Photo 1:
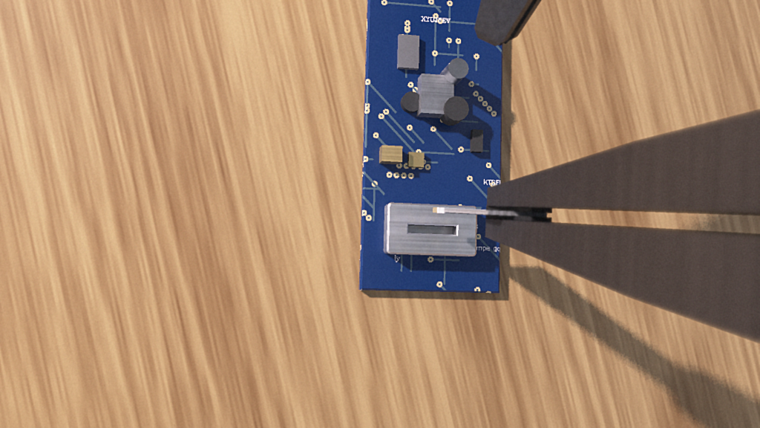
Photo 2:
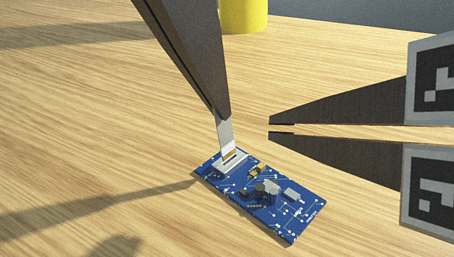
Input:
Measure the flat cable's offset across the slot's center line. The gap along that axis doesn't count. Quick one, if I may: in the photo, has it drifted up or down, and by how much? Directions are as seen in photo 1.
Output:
Up, 3.7 mm

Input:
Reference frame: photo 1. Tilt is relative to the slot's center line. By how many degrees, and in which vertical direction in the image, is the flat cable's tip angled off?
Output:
5.3° up

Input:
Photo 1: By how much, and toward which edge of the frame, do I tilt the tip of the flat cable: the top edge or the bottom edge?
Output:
5.3° toward the bottom edge

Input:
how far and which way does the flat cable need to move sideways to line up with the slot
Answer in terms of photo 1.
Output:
3.6 mm left

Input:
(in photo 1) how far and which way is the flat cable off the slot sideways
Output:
3.6 mm right

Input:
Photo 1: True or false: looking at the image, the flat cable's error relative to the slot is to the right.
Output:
True
